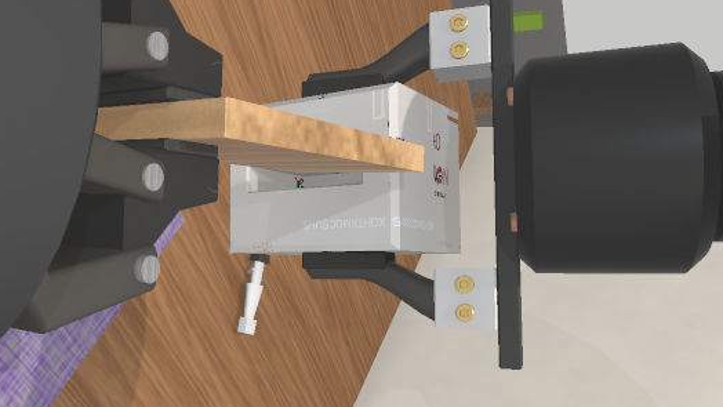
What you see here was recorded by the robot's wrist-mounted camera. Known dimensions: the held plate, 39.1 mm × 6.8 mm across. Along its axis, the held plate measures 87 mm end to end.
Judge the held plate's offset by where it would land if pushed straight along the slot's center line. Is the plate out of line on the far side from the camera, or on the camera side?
On the camera side, 21.4 mm.
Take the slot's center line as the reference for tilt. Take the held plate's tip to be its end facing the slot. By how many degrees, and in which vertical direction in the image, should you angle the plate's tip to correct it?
2° down
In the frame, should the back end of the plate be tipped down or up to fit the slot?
up
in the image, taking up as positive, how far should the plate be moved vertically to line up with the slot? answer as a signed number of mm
-7.6 mm
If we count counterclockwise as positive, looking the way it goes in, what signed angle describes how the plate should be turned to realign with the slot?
4°
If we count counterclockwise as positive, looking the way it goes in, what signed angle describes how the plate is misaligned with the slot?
-4°
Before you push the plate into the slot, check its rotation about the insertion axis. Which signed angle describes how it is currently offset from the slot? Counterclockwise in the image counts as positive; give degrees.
-4°
